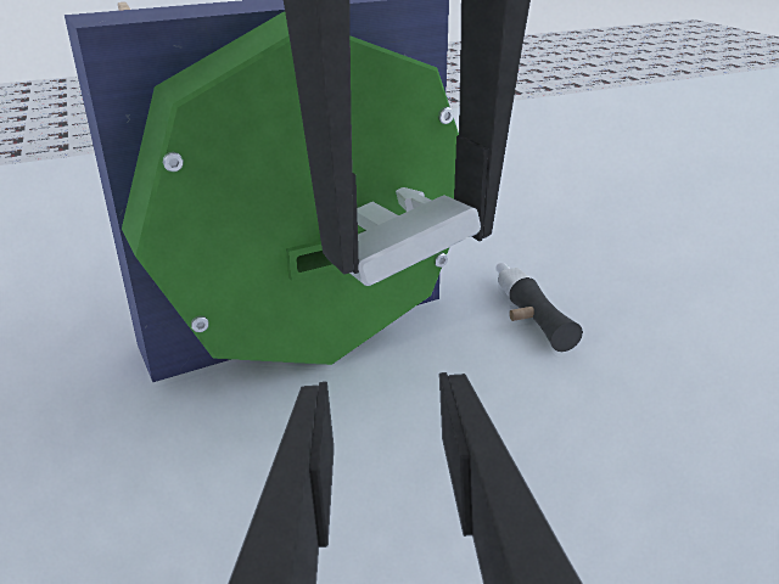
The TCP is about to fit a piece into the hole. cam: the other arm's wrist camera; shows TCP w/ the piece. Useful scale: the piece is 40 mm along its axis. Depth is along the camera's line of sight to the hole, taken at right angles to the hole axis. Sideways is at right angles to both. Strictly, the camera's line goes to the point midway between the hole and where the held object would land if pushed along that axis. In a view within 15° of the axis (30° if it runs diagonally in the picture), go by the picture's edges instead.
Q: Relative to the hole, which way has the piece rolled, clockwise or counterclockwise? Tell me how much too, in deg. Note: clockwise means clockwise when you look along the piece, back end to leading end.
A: counterclockwise, 12 deg

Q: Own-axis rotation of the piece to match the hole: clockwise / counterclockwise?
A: clockwise

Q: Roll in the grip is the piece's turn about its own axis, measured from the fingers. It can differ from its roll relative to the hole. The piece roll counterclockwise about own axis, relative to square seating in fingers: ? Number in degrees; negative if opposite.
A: 12

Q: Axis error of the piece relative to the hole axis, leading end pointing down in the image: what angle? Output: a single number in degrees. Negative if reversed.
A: 3

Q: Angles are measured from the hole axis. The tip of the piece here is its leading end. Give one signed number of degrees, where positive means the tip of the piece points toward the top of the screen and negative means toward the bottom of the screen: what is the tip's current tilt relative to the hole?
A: -3

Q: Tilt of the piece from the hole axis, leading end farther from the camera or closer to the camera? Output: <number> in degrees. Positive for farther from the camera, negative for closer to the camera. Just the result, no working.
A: 6

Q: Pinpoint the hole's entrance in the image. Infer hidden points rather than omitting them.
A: (347, 252)

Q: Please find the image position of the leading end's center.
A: (364, 212)

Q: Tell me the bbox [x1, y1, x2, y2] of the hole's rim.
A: [296, 232, 395, 273]

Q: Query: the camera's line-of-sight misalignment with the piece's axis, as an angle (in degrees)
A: 29 deg

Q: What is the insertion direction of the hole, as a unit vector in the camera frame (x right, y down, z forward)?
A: [-0.47, -0.43, 0.77]

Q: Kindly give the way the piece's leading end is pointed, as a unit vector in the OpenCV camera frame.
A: [-0.44, -0.34, 0.83]

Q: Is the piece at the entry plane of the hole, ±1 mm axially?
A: yes

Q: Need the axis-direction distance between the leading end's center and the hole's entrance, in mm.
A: 0 mm

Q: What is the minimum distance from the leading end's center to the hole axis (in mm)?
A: 15 mm
